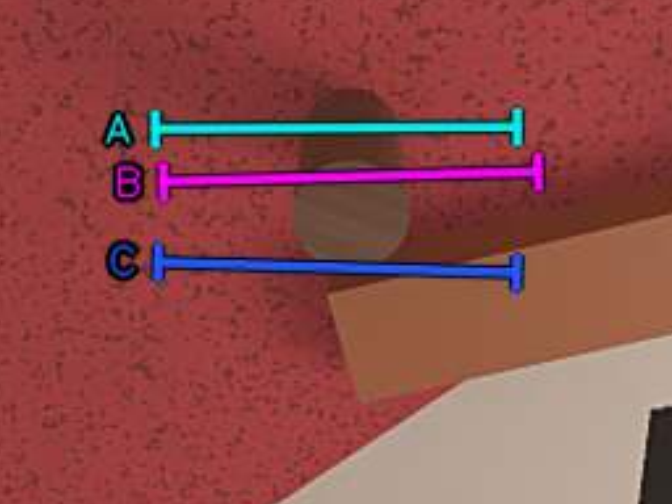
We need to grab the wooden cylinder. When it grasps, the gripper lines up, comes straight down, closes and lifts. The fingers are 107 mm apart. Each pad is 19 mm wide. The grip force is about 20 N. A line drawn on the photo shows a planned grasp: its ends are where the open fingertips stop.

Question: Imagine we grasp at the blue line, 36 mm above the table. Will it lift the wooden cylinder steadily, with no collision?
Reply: No
